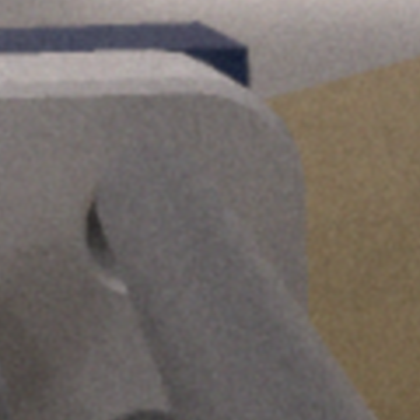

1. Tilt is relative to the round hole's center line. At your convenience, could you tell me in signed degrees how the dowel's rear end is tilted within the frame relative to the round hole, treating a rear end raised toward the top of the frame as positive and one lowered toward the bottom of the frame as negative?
-4°
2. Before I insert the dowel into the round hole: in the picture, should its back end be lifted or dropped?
Lifted
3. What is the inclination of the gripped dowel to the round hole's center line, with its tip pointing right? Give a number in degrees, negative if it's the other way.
1
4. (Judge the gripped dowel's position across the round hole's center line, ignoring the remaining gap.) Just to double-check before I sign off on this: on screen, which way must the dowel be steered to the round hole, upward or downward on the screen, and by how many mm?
Downward, 5.7 mm
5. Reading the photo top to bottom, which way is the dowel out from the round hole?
Toward the top
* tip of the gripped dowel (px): (154, 199)
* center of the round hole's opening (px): (142, 231)
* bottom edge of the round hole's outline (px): (141, 286)
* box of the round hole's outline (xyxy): [86, 176, 198, 286]
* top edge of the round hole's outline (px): (142, 176)
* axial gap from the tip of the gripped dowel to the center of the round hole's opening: 9.0 mm
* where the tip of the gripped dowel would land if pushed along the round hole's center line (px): (139, 180)
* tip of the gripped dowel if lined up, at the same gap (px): (157, 253)
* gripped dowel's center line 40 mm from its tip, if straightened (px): (253, 326)
